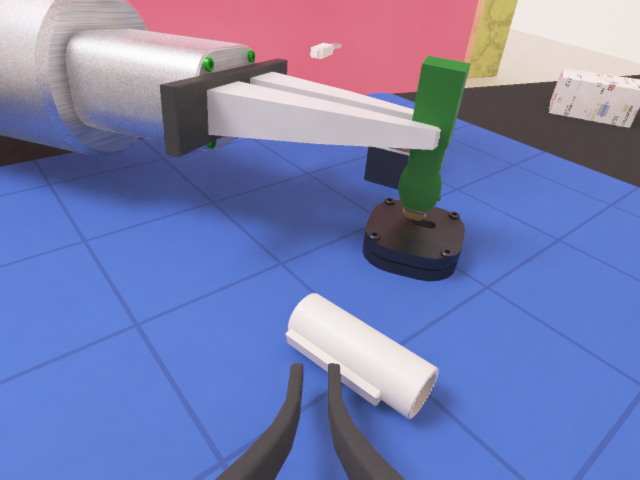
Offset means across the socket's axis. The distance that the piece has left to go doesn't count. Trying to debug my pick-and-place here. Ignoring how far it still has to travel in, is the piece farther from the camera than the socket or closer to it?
Farther

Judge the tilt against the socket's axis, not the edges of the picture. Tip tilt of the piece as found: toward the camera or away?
As found, the tip is tilted 10° away from the camera.

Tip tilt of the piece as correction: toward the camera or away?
As correction, the tip should be tilted 10° toward the camera.

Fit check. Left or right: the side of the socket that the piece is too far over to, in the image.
Left

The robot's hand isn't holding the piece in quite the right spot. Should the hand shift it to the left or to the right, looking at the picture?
It should shift it to the right.
